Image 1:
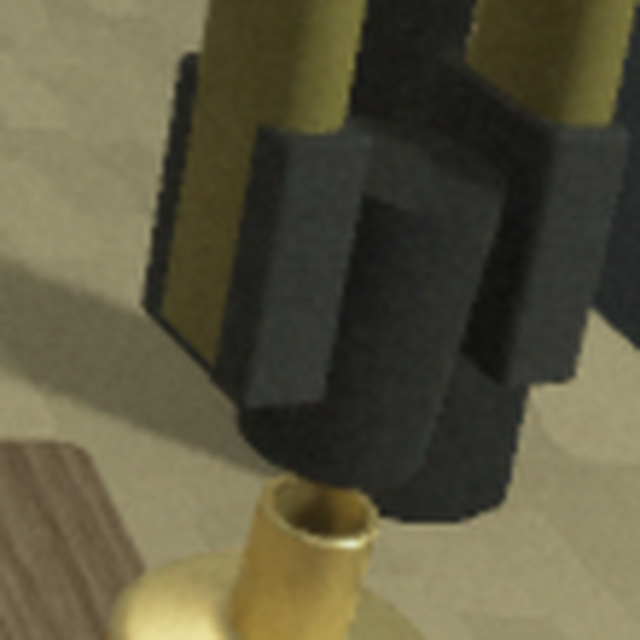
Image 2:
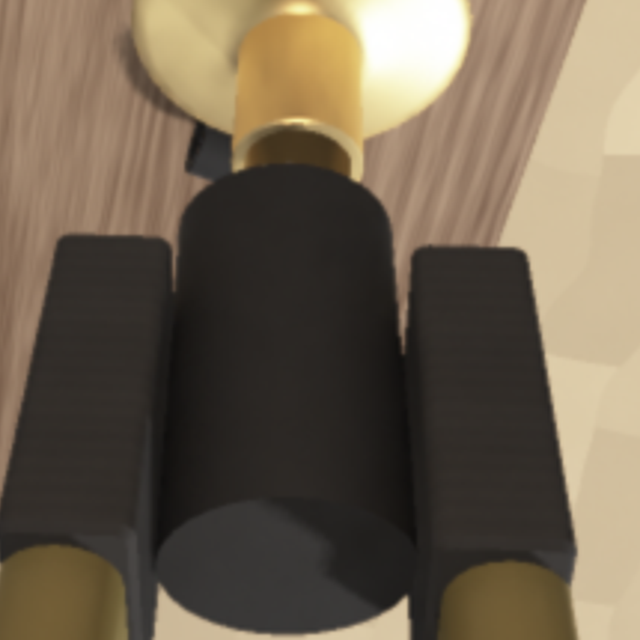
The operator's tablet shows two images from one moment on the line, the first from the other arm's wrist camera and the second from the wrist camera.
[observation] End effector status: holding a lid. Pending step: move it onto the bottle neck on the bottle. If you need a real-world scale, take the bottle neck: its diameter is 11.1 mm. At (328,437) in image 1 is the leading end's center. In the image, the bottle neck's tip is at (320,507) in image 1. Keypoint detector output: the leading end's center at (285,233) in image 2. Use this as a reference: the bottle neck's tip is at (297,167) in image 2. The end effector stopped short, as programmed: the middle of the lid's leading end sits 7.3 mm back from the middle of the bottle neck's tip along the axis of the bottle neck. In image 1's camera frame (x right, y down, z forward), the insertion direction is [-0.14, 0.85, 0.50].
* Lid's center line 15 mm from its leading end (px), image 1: (372,289)
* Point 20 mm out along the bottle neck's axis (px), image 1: (373,316)
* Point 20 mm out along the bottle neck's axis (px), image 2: (292,378)
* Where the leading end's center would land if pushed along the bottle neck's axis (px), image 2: (287,163)
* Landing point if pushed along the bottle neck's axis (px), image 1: (309,505)
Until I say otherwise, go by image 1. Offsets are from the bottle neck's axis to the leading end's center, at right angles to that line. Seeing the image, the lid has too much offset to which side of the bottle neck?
The left
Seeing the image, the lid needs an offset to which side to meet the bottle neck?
The right
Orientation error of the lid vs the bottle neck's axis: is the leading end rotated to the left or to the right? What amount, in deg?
1.2 deg left
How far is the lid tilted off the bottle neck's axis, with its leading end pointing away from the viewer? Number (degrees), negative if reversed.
-1.3
